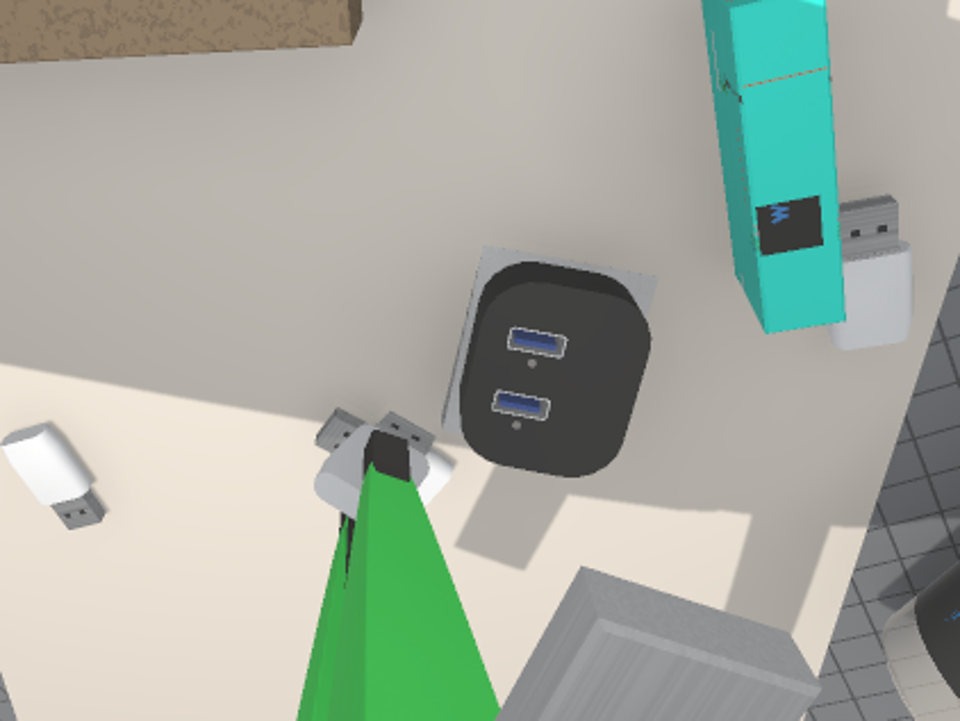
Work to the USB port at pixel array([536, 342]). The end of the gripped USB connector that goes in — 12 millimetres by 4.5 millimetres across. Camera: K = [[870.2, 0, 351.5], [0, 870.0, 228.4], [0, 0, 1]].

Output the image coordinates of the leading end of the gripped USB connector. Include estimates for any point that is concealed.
x=409, y=430
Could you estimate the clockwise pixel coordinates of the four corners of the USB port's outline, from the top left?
x=512, y=328, x=565, y=338, x=561, y=356, x=508, y=346
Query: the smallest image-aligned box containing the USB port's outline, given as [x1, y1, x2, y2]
[508, 328, 565, 356]
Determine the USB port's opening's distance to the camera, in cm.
20.6 cm
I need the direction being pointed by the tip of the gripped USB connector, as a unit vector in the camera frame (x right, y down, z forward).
[0.38, -0.16, 0.91]
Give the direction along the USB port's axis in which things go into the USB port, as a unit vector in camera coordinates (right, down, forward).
[0.10, -0.30, 0.95]
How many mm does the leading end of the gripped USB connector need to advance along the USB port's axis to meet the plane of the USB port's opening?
8 mm
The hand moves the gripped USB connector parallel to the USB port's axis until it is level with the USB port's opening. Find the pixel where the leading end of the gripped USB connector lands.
x=411, y=412
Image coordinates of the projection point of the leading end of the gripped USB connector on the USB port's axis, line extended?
x=540, y=358
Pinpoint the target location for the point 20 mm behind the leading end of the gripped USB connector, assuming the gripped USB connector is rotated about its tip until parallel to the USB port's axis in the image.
x=406, y=480
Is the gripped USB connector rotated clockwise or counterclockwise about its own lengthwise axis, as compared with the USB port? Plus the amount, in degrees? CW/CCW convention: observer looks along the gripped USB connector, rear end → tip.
Clockwise, 11.1°
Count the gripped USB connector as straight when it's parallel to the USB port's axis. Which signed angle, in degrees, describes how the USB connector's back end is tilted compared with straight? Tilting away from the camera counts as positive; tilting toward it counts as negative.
-9.0°
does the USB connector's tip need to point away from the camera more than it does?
no
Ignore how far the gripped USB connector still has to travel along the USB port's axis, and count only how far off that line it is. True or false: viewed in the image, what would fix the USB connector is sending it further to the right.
True
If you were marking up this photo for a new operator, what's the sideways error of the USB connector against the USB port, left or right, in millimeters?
Left, 30 mm
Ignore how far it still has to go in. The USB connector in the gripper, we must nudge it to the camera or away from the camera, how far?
To the camera, 16 mm.
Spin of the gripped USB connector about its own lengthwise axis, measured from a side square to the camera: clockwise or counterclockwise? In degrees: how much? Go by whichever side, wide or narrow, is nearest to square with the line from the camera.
Counterclockwise, 14.4°
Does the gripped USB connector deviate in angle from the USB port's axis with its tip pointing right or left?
Right
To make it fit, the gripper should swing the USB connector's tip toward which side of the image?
Left
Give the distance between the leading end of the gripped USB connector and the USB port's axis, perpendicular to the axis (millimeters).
35 mm
